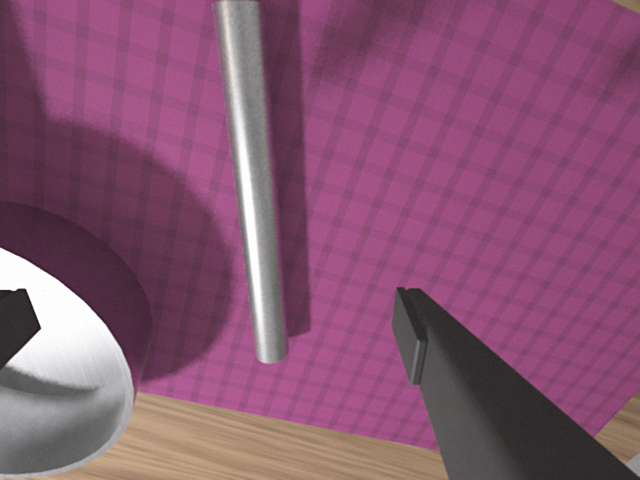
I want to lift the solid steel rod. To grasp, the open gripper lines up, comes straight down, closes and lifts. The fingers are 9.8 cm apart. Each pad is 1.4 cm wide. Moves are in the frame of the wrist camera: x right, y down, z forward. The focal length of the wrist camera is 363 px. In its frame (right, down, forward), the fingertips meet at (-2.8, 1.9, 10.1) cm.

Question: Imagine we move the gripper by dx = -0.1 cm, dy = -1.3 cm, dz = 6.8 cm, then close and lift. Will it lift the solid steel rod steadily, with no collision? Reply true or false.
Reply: false

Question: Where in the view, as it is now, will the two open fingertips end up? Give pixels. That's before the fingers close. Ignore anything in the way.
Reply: (149, 251) and (361, 251)
